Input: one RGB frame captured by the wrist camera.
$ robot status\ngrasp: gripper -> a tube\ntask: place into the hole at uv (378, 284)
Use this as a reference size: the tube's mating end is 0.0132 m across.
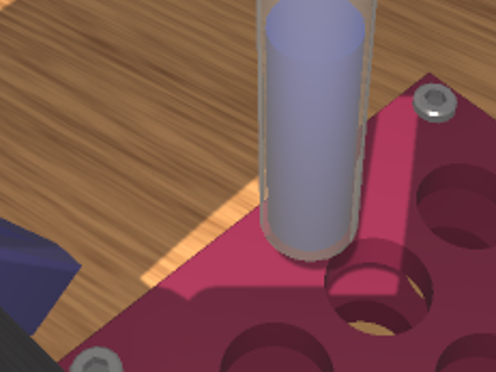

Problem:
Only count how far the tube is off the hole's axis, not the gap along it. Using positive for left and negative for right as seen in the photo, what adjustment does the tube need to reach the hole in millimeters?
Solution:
-10.5 mm
